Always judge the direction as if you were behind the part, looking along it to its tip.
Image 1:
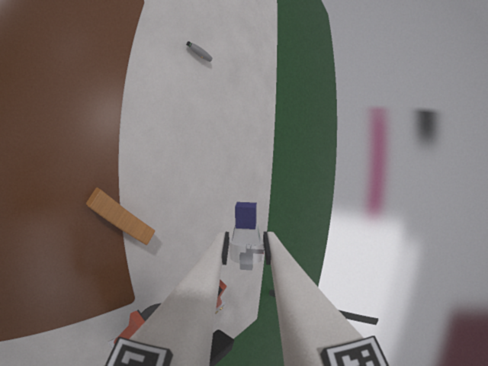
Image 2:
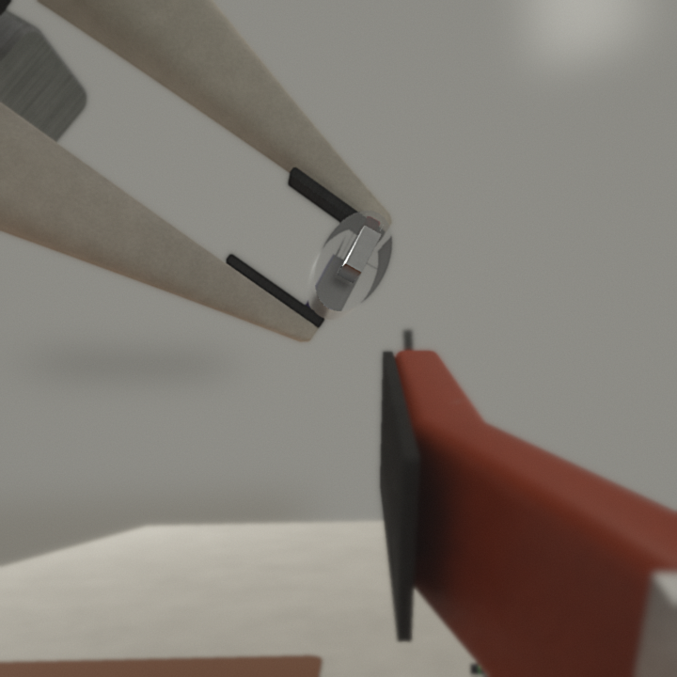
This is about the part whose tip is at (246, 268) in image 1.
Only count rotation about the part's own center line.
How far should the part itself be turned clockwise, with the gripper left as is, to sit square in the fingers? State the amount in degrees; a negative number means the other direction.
-7
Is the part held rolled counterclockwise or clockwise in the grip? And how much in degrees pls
7° clockwise
